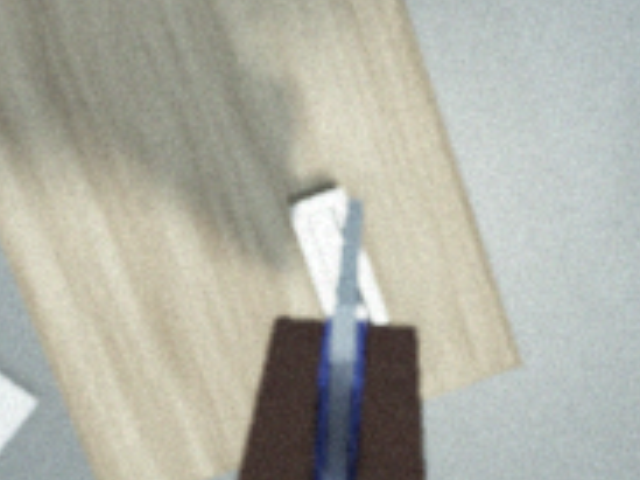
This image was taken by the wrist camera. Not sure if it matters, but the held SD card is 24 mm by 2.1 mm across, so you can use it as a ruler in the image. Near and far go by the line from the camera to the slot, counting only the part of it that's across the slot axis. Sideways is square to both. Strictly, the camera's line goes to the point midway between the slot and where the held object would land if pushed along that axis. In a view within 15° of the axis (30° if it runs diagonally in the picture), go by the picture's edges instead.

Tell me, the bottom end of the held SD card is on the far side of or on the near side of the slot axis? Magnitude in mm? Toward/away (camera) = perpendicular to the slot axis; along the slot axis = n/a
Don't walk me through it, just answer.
7 mm to the near side
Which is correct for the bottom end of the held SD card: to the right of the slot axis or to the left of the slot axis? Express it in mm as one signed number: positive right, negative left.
0
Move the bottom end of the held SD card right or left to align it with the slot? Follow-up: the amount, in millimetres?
0 mm
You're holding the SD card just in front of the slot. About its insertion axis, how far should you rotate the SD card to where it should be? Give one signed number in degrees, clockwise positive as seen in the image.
-21.5°
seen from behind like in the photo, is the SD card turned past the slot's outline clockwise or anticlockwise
clockwise
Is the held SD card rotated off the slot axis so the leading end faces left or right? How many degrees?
9.4° right
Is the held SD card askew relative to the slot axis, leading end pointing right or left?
Right
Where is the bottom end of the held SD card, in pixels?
[349, 299]
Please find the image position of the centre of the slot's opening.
[351, 300]
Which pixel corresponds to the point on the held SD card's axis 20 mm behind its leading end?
[342, 376]
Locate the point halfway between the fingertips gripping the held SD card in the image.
[342, 382]
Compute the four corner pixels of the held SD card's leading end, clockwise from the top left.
[345, 197], [364, 198], [352, 397], [334, 396]
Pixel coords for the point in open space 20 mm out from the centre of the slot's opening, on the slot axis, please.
[373, 357]
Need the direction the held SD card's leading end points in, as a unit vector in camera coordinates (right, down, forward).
[0.07, -0.21, 0.97]
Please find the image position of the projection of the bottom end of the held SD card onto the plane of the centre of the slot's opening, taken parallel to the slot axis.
[330, 250]
